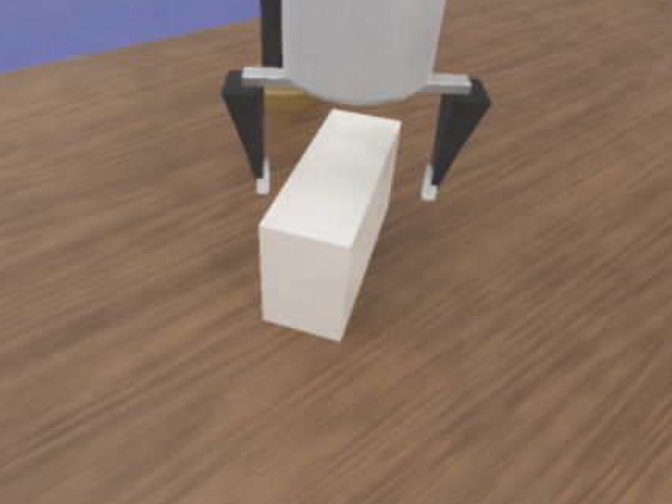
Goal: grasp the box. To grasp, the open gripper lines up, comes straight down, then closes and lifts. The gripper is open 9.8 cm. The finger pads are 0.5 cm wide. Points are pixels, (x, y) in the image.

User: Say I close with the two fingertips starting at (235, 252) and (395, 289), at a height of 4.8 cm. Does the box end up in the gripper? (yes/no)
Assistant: yes
